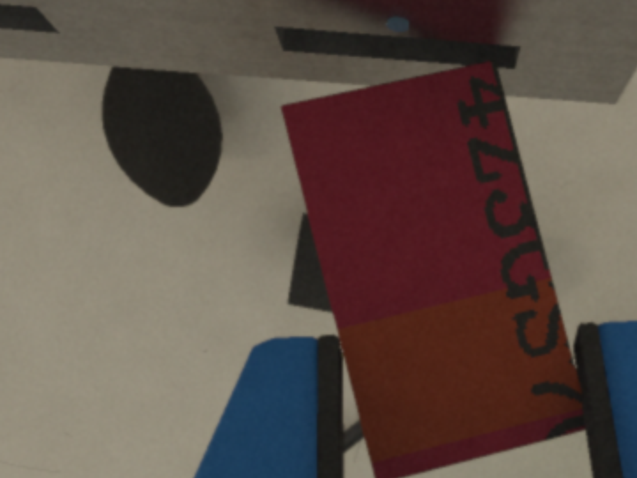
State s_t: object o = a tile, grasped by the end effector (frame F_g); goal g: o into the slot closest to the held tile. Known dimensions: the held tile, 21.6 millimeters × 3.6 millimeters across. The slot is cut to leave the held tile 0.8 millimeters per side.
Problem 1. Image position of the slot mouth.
(399, 48)

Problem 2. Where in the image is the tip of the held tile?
(389, 88)

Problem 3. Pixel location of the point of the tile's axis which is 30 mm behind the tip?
(463, 378)

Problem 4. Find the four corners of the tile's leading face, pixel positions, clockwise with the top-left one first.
(279, 104), (495, 58), (492, 73), (285, 118)

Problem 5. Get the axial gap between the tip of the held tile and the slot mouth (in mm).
3 mm

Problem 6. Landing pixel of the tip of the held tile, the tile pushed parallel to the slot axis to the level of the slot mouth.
(391, 57)

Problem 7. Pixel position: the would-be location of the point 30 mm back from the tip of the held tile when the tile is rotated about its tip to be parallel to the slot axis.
(376, 387)

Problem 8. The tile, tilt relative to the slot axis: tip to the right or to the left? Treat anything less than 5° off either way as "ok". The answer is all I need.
Left

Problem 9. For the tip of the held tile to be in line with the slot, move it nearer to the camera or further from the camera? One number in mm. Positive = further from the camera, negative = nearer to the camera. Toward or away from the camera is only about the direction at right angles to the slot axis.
-2

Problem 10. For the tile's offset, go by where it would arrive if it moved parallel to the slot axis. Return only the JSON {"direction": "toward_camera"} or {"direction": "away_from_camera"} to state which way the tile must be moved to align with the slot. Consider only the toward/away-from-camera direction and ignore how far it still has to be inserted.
{"direction": "toward_camera"}

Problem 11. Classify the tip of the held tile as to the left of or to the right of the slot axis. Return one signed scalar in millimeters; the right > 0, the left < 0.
-1

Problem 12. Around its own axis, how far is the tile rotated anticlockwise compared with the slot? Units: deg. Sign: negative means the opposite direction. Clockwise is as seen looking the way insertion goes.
0
